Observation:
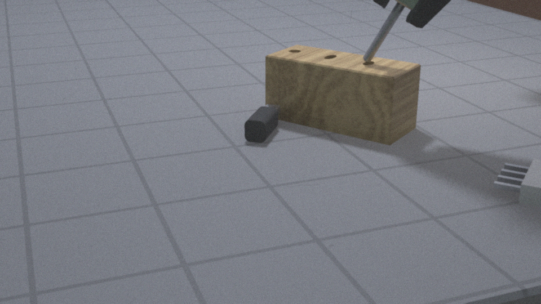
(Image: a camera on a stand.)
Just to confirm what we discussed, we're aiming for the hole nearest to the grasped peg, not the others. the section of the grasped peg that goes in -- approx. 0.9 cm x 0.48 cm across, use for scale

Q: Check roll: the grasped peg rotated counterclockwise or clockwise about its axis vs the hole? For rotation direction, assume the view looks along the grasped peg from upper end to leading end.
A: Counterclockwise

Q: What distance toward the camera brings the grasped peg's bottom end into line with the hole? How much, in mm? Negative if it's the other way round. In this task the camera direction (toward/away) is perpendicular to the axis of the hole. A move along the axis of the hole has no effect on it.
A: -3

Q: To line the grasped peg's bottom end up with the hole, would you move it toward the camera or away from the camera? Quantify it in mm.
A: 3 mm away

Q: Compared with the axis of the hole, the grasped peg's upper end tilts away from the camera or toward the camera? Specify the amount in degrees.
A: 1.1° toward

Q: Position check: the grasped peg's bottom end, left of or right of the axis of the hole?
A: Left

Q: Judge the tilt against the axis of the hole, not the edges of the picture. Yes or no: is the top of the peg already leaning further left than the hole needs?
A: no

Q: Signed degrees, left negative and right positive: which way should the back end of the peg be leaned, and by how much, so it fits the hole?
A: -28.5°

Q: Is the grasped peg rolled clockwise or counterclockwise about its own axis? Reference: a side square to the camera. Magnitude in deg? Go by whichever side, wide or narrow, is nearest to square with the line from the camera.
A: Hard to tell from this view: probably between 10.0° clockwise and 19.0° counterclockwise. A closer look or another angle would help.

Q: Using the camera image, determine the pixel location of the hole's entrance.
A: (368, 63)

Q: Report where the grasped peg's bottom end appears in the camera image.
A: (366, 60)

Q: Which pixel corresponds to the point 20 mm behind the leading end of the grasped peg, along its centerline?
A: (385, 29)

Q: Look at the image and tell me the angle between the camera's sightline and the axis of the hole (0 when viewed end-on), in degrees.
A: 75.3

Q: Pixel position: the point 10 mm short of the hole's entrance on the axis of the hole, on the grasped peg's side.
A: (369, 45)

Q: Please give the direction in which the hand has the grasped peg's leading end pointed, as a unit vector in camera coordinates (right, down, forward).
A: [-0.47, 0.78, 0.41]

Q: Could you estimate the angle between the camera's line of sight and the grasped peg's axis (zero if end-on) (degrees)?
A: 76.4

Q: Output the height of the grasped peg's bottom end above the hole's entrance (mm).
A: 2

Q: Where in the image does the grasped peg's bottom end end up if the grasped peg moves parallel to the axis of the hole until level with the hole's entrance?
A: (365, 64)
